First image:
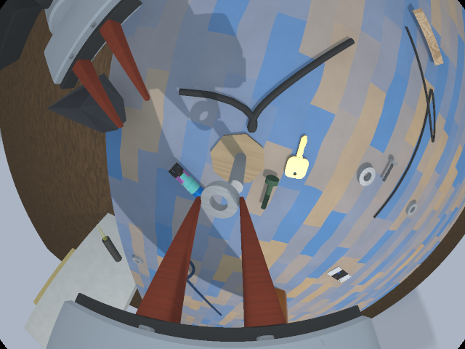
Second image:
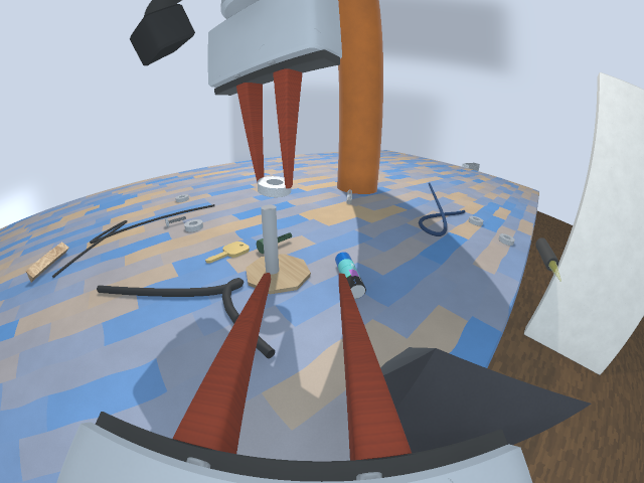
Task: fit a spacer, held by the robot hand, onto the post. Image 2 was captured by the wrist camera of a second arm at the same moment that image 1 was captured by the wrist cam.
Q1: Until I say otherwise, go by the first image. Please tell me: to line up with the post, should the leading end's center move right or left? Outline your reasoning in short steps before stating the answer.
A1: Leading end at (221, 197), post at (234, 187)
Gap along the axis ≈ 14.5 mm
Pushed straight on, it lands at (225, 186)
Its miss has a component of 9.9 px left
Scale that way ≈ 1.37 px/mm
Offset = 9.9 / 1.37 = 7.2 mm
So: right
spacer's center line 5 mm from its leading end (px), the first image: (219, 201)
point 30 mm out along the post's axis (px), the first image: (229, 213)
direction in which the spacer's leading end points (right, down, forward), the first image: [0.26, -0.41, 0.87]
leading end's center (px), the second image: (274, 190)
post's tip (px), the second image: (268, 207)
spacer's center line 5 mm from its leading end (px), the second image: (274, 184)
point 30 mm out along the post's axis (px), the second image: (267, 168)
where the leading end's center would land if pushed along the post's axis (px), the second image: (274, 209)
